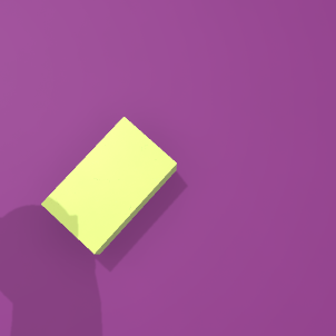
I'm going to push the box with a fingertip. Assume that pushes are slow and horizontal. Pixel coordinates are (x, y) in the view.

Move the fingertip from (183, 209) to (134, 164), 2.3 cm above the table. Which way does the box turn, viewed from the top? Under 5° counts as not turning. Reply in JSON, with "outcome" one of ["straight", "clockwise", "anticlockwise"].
{"outcome": "anticlockwise"}
